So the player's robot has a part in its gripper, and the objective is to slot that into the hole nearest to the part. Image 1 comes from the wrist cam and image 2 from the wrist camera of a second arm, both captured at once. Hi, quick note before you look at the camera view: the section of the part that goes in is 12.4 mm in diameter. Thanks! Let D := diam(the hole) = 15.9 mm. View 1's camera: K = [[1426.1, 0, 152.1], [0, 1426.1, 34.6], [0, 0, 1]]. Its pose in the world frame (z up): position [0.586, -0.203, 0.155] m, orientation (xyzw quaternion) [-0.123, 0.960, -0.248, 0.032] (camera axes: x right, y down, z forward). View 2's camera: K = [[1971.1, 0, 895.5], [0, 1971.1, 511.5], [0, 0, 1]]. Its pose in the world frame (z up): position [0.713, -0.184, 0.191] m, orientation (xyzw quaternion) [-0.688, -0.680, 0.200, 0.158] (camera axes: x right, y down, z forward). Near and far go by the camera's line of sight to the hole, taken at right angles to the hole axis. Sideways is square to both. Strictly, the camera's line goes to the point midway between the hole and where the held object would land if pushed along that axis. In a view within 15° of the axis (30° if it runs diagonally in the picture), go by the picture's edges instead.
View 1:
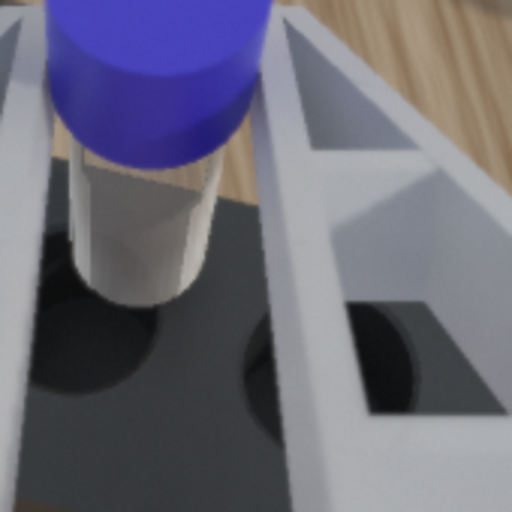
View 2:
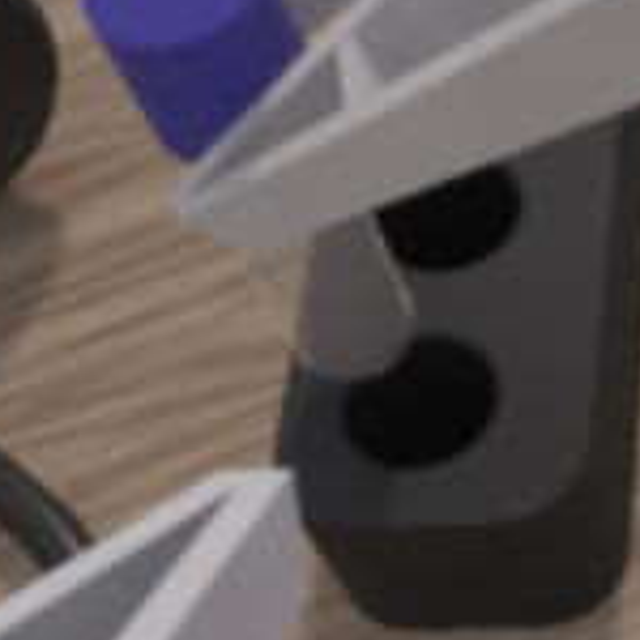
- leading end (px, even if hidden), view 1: [138, 245]
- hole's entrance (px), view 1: [75, 306]
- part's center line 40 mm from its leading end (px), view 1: [154, 35]
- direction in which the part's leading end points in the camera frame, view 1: [-0.04, 0.49, 0.87]
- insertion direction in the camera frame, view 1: [0.00, 0.48, 0.88]
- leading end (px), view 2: [357, 334]
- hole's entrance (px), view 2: [419, 400]
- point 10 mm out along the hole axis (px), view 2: [391, 345]
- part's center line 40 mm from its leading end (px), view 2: [210, 52]
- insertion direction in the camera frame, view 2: [0.06, 0.49, 0.87]
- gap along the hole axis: 5.2 mm
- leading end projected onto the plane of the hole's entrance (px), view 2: [372, 362]
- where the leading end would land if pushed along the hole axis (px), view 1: [139, 264]
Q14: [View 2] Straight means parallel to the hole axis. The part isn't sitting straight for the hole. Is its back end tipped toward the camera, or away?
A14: Away
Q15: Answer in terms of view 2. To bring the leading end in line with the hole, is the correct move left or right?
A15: right
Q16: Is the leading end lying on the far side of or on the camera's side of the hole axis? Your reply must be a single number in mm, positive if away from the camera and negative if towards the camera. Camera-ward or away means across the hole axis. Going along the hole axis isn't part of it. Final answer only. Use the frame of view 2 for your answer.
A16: 6.9
